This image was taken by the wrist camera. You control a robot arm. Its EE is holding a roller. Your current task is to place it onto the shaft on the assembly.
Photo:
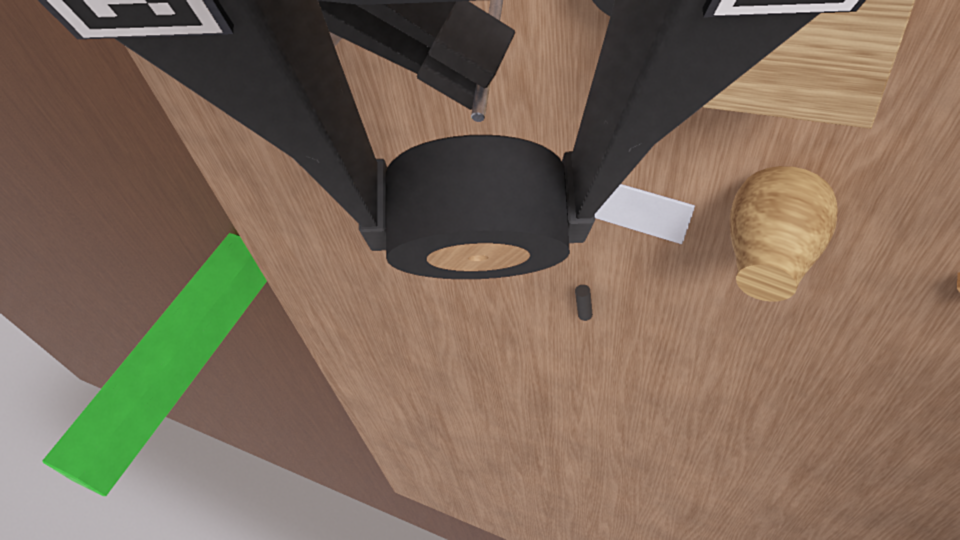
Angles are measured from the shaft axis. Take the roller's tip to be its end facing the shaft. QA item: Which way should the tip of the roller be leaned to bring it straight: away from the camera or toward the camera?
The tip should be leaned 11.7° away from the camera.
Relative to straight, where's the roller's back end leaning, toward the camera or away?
It's leaning away from the camera.
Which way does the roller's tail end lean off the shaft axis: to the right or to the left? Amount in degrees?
10.5° right
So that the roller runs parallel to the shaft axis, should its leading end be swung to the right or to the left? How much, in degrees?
10.5° right
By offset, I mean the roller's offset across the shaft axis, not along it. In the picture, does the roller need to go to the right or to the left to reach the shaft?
It needs to go to the left.
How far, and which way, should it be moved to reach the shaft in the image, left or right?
1 mm left
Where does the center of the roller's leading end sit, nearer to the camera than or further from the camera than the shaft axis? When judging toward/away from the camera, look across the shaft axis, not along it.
Nearer
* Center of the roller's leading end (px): (474, 171)
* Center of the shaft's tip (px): (477, 118)
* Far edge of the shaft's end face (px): (477, 122)
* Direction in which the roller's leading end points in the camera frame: [-0.04, -0.97, 0.25]
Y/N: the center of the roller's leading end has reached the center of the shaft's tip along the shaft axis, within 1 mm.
No
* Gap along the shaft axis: 17 mm
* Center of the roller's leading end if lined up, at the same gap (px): (468, 173)
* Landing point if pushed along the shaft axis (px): (483, 115)
